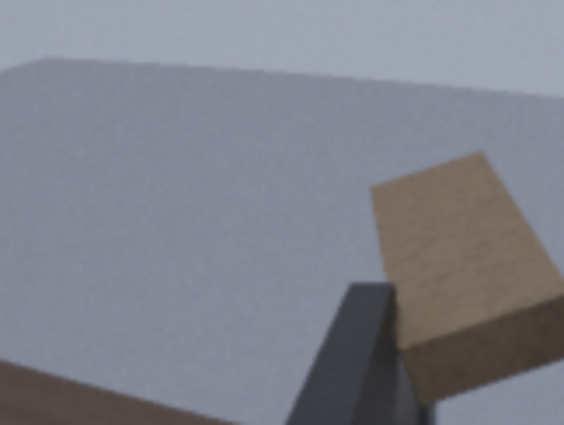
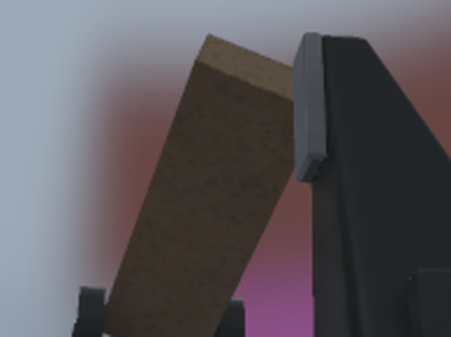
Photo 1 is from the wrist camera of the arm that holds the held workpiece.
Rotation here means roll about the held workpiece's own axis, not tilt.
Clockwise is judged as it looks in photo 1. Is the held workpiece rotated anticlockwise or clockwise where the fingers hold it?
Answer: Anticlockwise
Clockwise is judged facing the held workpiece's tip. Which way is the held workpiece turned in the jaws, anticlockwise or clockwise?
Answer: Clockwise
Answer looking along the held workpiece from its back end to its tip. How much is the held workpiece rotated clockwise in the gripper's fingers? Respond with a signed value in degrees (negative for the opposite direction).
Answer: -17
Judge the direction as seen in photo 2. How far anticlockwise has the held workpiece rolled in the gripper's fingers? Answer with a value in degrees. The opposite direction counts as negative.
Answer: -17
